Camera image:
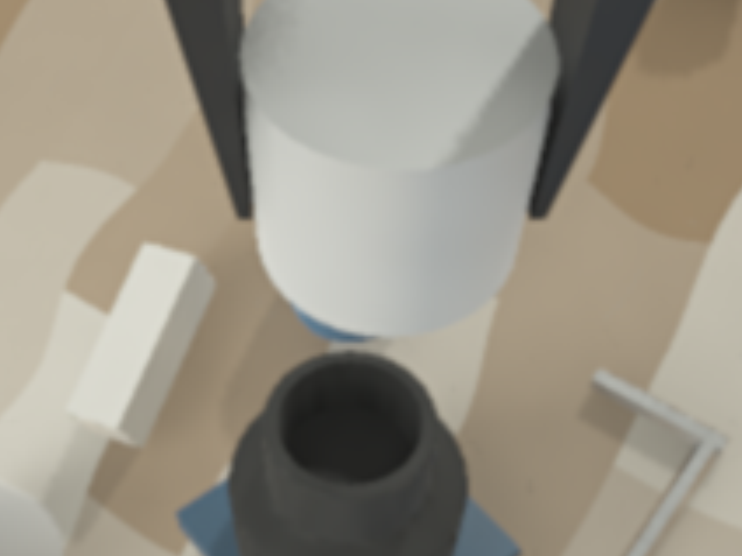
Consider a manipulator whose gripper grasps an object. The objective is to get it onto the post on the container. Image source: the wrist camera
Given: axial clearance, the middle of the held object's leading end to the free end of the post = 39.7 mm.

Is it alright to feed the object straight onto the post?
No. Shift the object 4.2 mm to the left and 7.5 mm nearer to the camera. Then guide it straight on.
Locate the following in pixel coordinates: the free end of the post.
(350, 420)
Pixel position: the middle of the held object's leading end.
(387, 231)
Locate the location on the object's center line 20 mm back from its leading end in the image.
(394, 126)
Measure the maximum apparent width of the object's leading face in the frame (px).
258
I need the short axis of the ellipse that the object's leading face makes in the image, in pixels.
199
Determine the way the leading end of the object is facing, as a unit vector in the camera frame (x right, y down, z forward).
[0.00, 0.48, 0.88]
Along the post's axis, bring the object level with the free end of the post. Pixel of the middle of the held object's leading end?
(376, 386)
